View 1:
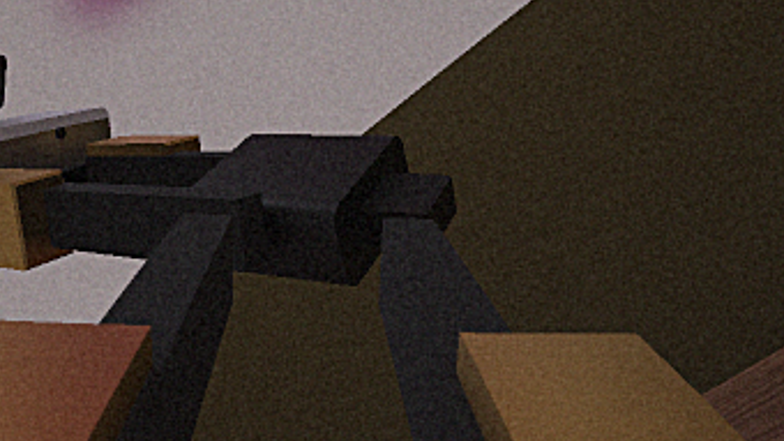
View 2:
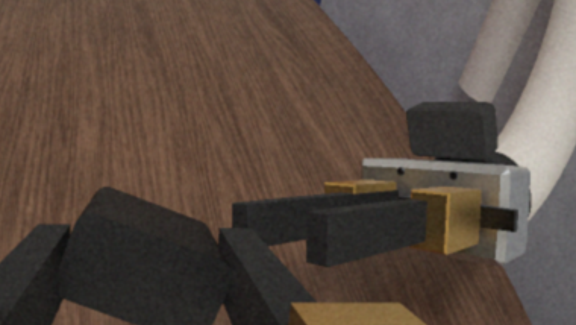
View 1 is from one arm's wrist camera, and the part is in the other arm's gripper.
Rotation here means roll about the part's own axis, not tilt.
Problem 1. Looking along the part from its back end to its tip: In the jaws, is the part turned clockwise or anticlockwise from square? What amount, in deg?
Clockwise, 20°
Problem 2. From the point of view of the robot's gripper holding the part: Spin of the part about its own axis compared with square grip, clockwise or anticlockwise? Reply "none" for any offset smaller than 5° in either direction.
Clockwise
